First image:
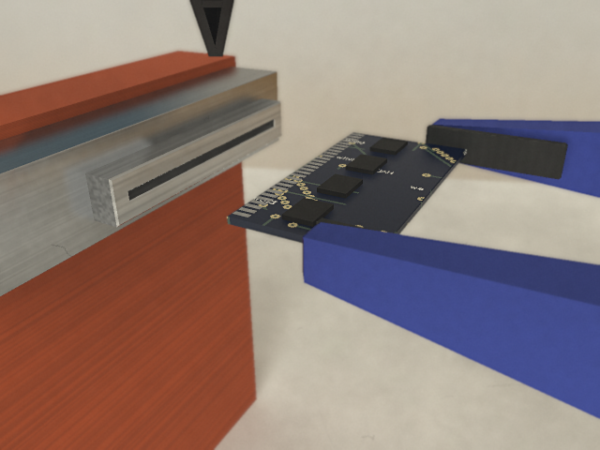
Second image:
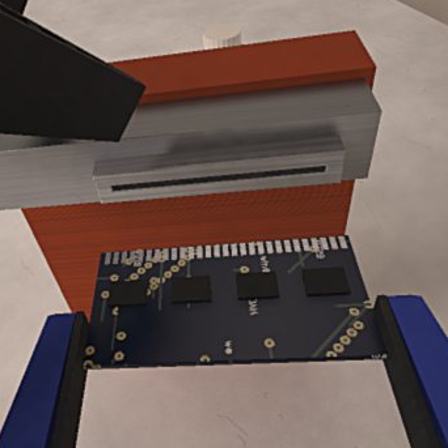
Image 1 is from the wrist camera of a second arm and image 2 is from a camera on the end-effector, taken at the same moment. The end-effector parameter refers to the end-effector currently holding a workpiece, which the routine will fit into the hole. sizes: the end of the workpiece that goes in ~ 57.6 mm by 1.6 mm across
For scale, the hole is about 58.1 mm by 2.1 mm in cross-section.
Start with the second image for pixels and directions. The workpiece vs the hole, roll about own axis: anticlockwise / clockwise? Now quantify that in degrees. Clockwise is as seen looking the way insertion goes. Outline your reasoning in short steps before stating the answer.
Across its leading end, its midline runs from [105, 254] to [343, 237]
Matched to the hole, that would run from [105, 254] to [343, 237]
So it's rolled about 0°
Answer: 0°
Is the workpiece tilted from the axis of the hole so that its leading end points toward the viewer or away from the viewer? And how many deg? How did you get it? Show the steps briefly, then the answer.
Leading end at [220, 246]
30 mm back along its center line: [228, 360]
If it were straight, that would be at [228, 360]
The difference has a component of 0.0 px away from the viewer
At about 2.59 px/mm, that's 0.0 / 2.59 = 0.0 mm
Its tail end leans asin(0.0 / 30) = 0° that way
Answer: 0°
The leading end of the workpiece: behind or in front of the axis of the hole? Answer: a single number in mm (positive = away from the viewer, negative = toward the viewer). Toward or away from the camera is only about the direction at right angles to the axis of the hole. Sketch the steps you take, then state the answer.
The second image: leading end at [220, 246], hole at [215, 179]
The first image: leading end at [300, 169], hole at [213, 153]
Let g be the gap along the axis, d the offset away from the second image's camera, and s the offset to the right in the second image
s ≈ 0.0 mm
In the second image it looks 15.7 mm out along the axis: 0.64 g + 0.77 d = 15.7
In the first image it looks -0.1 mm across the axis (down is positive): 0.91 d - 0.41 s = -0.1
Solving: g = 24.7 mm, d = -0.1 mm
Answer: -0.1
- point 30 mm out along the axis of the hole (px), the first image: [320, 174]
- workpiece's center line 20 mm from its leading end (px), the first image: [382, 185]
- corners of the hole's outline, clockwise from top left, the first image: [130, 191], [273, 119], [273, 126], [131, 199]
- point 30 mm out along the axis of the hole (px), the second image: [221, 263]
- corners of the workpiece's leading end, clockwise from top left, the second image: [104, 252], [344, 234], [343, 239], [105, 256]
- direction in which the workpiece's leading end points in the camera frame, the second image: [0.05, -0.72, 0.69]
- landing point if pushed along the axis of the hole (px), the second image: [215, 179]
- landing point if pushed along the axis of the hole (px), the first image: [213, 153]
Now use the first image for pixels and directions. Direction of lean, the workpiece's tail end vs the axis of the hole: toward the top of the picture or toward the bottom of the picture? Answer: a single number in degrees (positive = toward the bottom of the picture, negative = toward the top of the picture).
0
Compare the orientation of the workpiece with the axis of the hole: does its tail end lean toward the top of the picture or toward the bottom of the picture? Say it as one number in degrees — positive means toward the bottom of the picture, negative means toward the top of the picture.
0
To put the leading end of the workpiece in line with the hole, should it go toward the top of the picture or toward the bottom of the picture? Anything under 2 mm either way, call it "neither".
neither
